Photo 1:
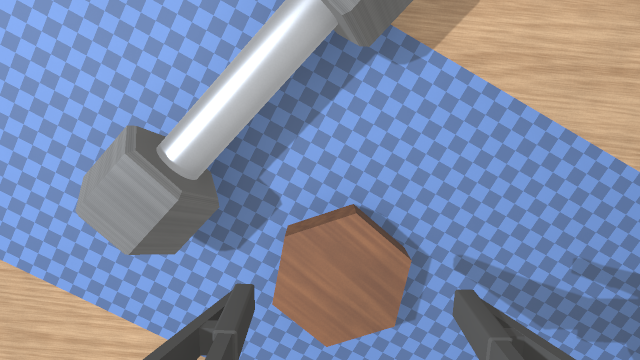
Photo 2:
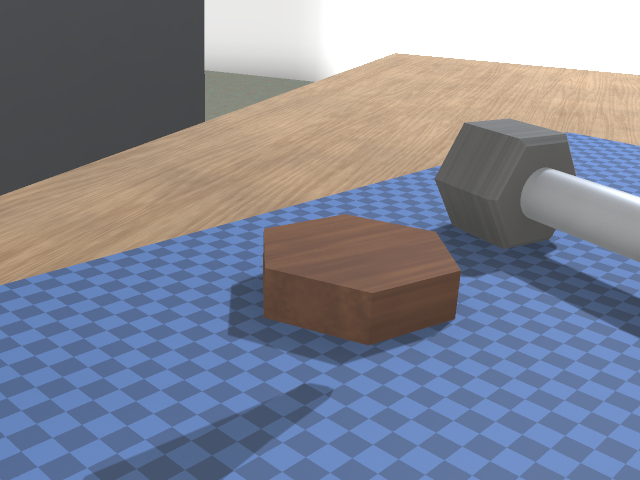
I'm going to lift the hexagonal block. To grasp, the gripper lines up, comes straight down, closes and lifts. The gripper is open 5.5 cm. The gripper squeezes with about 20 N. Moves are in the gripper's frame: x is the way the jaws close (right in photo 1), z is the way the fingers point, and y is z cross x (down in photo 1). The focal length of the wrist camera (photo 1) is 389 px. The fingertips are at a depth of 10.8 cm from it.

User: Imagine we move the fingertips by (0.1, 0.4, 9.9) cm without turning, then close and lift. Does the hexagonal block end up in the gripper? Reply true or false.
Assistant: false

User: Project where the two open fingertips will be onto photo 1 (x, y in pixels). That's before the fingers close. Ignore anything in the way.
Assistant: (289, 211) and (393, 213)

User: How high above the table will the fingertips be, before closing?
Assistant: 1.5 cm

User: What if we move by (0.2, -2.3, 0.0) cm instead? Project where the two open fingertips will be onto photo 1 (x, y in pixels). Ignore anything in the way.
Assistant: (263, 220) and (470, 225)

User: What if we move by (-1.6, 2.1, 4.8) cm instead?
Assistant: (237, 285) and (371, 289)
